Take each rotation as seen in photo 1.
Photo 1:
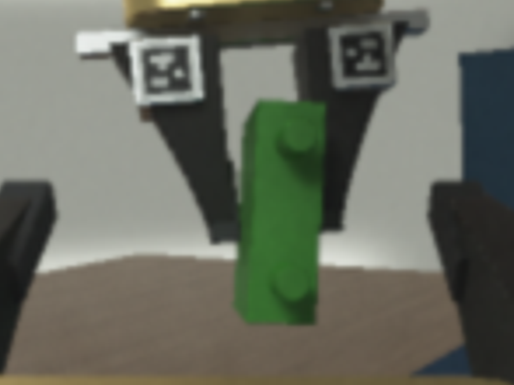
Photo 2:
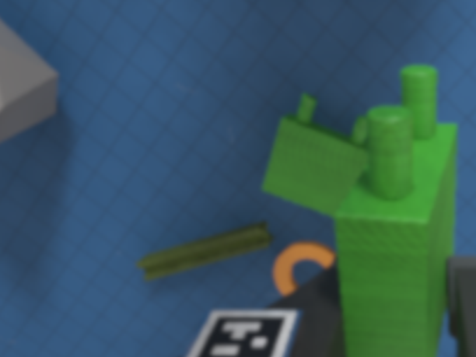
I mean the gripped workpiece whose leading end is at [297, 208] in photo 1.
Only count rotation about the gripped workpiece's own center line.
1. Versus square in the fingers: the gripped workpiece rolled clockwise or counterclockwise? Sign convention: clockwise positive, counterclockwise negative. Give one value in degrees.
8.6
